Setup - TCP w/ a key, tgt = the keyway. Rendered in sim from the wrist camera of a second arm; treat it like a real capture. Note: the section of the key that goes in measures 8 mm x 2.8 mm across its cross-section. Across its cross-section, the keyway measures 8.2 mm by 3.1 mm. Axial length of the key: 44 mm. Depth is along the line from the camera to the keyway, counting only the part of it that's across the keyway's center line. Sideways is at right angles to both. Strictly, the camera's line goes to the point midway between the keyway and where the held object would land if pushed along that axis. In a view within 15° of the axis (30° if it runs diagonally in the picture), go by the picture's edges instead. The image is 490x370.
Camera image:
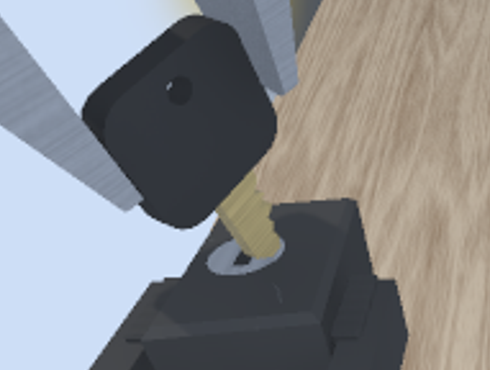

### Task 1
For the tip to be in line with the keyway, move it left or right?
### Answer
left

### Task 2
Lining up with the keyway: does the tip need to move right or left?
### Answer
left

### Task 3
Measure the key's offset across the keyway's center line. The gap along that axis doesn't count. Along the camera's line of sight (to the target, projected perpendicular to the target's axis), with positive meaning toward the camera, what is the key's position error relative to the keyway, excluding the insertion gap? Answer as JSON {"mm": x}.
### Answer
{"mm": 6.4}

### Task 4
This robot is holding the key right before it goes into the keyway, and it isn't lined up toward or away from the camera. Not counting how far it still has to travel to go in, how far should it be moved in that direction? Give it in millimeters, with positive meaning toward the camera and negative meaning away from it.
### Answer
-6.4 mm

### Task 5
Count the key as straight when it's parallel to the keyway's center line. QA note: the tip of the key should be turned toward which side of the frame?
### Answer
Left

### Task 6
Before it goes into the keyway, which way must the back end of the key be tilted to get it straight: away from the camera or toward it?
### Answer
The back end must be tilted 22.0° away from the camera.

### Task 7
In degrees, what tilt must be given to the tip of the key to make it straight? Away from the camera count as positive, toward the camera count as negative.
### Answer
-22.0°

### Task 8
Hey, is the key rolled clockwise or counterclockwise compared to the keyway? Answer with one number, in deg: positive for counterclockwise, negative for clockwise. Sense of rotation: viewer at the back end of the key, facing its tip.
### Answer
-30.2

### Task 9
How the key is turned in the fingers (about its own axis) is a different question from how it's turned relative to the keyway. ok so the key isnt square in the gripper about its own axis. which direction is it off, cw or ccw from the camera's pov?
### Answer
ccw

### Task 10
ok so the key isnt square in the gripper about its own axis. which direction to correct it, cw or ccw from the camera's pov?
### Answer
cw
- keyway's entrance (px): x=246, y=253
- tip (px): x=271, y=248
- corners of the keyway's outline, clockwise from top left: x=244, y=242, x=260, y=241, x=248, y=265, x=231, y=266
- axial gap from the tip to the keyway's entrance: 3.1 mm
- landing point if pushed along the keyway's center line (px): x=275, y=262
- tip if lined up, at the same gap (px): x=241, y=239
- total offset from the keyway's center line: 7.7 mm
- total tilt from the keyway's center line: 23.6°
